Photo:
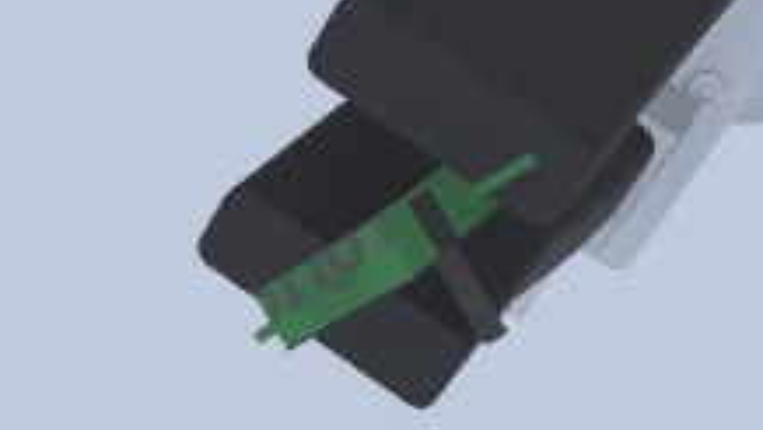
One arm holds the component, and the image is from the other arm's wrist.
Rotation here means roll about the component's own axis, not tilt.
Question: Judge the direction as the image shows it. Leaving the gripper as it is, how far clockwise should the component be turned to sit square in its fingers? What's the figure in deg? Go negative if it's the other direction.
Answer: -25
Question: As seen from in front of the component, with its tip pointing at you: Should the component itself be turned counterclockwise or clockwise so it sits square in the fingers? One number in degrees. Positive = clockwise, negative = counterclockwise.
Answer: -25
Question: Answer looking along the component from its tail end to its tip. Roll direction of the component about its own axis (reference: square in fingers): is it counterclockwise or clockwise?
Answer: counterclockwise
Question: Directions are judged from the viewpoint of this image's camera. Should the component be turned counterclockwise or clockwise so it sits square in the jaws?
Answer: counterclockwise
